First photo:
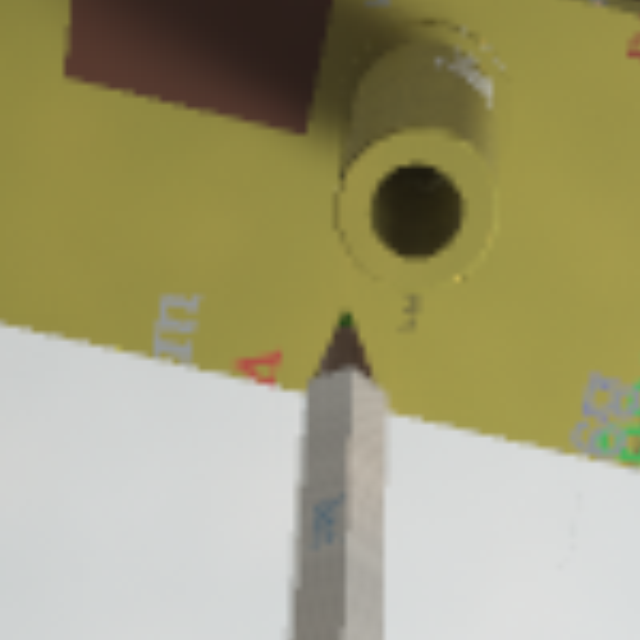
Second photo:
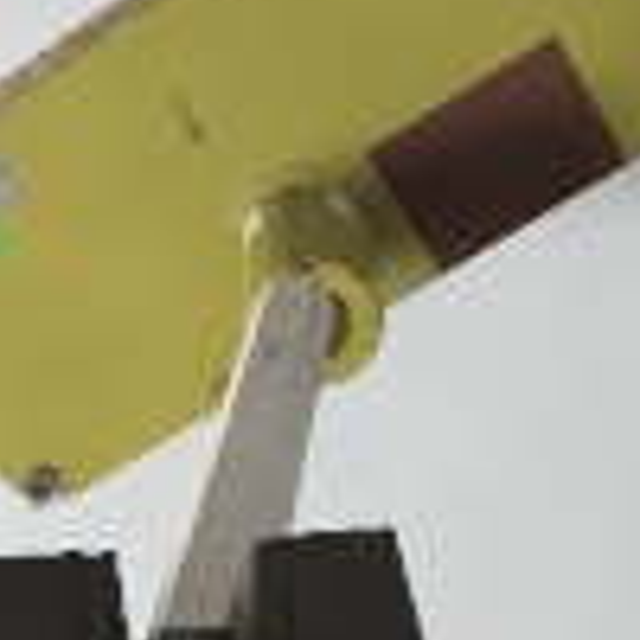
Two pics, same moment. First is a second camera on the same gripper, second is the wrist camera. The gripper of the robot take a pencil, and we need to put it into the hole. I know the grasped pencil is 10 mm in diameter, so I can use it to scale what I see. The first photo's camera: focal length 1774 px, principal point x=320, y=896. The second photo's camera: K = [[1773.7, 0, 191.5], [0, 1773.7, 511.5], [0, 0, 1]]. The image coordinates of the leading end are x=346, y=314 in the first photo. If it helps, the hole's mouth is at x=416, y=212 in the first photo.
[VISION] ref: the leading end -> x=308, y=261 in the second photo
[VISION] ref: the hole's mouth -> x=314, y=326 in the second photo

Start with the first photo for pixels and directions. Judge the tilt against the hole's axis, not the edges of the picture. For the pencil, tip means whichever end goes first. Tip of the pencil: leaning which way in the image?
Left
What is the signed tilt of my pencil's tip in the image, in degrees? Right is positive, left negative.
-3°
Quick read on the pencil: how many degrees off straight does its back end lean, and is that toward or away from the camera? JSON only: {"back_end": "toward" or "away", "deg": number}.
{"back_end": "away", "deg": 8}
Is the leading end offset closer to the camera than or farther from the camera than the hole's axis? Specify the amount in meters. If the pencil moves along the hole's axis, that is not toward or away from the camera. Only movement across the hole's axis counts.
farther, 0.010 m
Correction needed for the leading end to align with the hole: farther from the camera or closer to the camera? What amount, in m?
closer, 0.010 m
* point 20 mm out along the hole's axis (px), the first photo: x=410, y=278
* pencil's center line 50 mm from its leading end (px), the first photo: x=336, y=585
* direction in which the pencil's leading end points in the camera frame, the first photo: [0.03, -0.75, 0.66]
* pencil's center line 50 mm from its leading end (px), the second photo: x=270, y=402
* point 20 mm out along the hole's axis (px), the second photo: x=322, y=388
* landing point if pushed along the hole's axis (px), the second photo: x=305, y=243
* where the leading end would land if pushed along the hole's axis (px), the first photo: x=350, y=291
